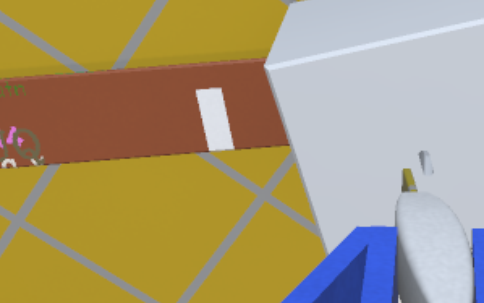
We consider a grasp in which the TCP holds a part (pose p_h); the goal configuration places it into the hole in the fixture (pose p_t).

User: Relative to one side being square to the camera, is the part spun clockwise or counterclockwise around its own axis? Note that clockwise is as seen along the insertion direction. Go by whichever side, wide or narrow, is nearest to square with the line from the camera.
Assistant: clockwise
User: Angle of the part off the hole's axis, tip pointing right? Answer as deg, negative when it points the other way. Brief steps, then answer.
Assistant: Tip at (406, 180)
20 mm back along its center line: (429, 254)
If it were straight, that would be at (401, 247)
The difference has a component of 27.8 px right
At about 8.54 px/mm, that's 27.8 / 8.54 = 3.3 mm
Its tail end leans asin(3.3 / 20) = 9° that way, so its tip points left
=> -9
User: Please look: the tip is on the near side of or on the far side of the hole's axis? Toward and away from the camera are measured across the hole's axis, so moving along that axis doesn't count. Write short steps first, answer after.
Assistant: Tip at (406, 180), hole at (426, 163)
Gap along the axis ≈ 24.4 mm
Pushed straight in, it lands at (410, 116)
Its miss has a component of 45.7 px to the near side
Scale that way ≈ 6.3 px/mm
Offset = 45.7 / 6.3 = 7.3 mm
=> near side
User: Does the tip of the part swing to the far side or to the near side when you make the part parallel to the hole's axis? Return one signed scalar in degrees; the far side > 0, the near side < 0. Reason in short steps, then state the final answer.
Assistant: Tip at (406, 180)
20 mm back along its center line: (429, 254)
If it were straight, that would be at (401, 247)
The difference has a component of 7.0 px to the far side
At about 7.67 px/mm, that's 7.0 / 7.67 = 0.9 mm
Its tail end leans asin(0.9 / 20) = 3° that way, so its tip points to the near side
=> 3
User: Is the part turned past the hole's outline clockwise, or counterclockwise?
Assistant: clockwise
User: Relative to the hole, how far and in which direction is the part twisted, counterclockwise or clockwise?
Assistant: It's twisted 17° clockwise.
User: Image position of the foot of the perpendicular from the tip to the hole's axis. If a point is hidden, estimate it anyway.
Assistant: (424, 231)
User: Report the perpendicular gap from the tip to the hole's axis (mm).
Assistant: 7.7 mm
